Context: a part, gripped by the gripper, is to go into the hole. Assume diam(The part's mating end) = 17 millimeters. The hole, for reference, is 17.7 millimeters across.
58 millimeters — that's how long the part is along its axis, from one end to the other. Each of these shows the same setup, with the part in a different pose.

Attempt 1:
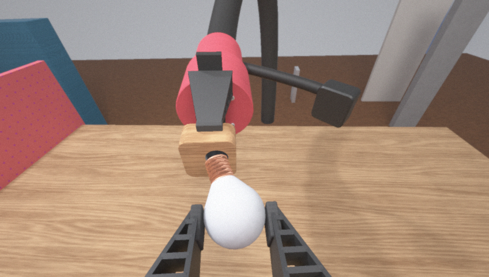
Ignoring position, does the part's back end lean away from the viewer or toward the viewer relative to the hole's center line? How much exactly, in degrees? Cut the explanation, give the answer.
9° away
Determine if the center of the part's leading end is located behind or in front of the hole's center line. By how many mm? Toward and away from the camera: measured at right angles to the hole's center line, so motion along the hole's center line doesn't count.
6.0 mm in front
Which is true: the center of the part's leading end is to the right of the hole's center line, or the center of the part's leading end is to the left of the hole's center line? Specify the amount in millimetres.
0.5 mm left

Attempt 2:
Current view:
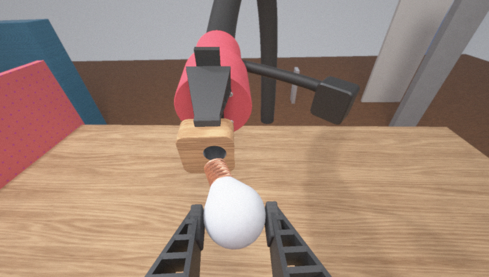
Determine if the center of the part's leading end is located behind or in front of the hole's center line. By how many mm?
2.8 mm behind
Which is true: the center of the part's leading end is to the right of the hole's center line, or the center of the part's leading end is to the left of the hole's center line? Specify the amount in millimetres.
0.4 mm right

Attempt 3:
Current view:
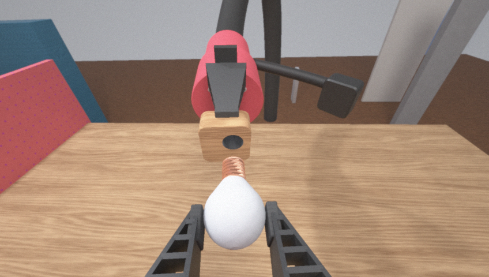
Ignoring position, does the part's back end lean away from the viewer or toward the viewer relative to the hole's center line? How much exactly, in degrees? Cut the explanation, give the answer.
0°
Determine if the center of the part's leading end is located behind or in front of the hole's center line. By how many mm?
0.0 mm
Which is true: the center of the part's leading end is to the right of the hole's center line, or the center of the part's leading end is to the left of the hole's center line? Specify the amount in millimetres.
0.0 mm

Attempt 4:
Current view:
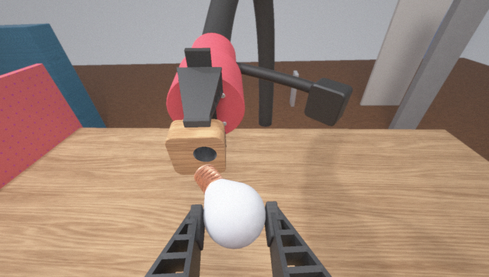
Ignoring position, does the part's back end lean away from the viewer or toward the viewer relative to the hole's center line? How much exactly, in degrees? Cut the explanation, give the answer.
10° toward
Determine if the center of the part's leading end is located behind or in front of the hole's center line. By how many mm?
6.5 mm behind
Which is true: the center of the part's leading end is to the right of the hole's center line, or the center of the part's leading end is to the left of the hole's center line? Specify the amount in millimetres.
0.7 mm right

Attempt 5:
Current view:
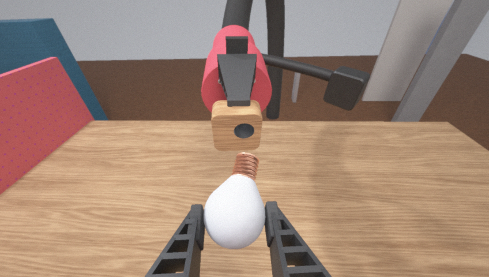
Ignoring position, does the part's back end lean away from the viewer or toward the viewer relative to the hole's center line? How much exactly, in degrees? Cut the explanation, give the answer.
13° away
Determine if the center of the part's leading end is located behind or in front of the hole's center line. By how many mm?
4.8 mm in front
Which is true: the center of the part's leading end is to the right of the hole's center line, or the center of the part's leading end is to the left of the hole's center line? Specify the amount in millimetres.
1.3 mm right

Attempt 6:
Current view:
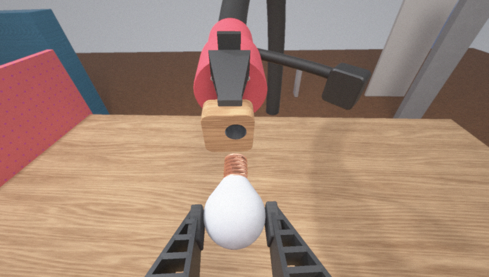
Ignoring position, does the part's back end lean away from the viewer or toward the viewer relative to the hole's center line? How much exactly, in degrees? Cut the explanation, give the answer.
6° away
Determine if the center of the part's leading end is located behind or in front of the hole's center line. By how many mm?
2.3 mm behind
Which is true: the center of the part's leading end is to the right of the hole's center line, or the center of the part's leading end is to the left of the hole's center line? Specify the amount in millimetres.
0.4 mm left
